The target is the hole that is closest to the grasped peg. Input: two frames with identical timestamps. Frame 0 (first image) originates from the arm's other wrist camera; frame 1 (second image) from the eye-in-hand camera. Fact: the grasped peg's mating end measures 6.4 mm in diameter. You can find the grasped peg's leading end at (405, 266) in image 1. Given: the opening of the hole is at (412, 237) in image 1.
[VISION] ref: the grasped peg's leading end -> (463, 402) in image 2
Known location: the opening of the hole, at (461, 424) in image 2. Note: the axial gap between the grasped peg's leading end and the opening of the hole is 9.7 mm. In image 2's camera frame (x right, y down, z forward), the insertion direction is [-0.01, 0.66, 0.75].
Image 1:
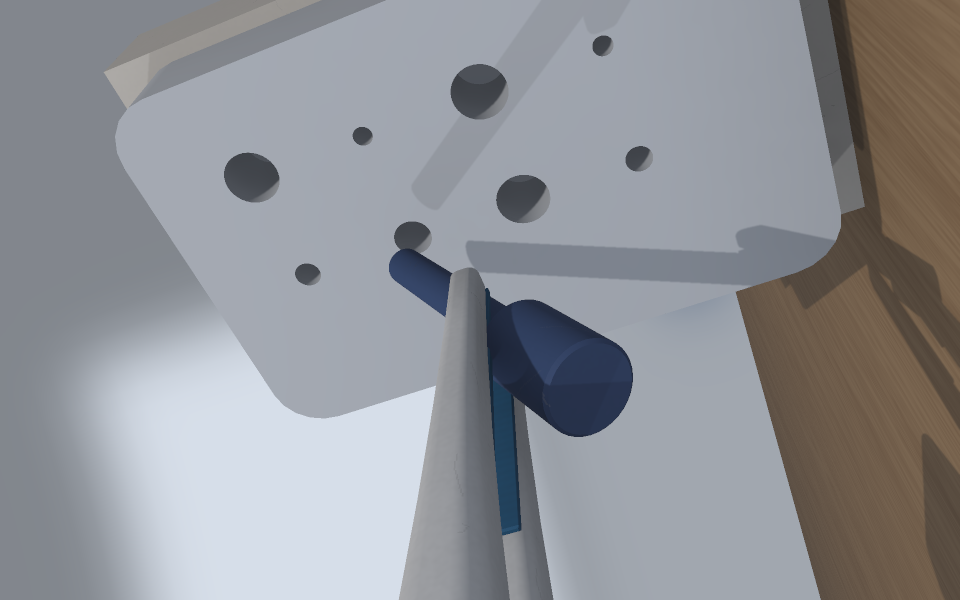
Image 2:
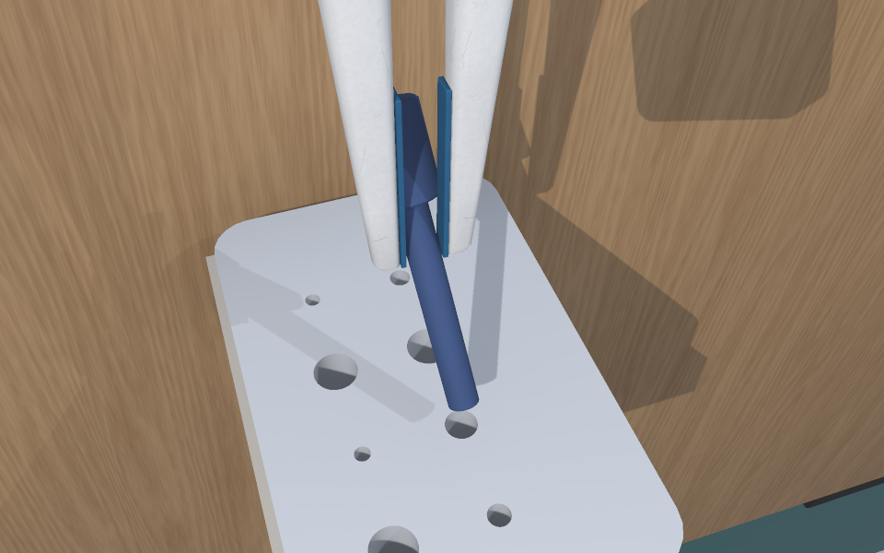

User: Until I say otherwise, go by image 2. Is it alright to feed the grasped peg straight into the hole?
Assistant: Not yet. Tilt the grasped peg's back end 16 degrees right and 25 degrees to the near side, pivoting on its tip. Shift the grasped peg 0.7 mm to the far side. Then guide it straight in.
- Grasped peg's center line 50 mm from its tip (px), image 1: (541, 356)
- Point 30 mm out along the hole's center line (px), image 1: (403, 332)
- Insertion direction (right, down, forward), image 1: [-0.01, -0.55, 0.83]
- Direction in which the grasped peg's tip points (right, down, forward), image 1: [-0.42, -0.27, 0.87]
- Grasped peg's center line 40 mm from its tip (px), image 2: (415, 220)
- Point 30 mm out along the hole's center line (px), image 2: (465, 338)
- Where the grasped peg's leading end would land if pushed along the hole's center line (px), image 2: (462, 427)
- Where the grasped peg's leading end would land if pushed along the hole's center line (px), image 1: (409, 239)
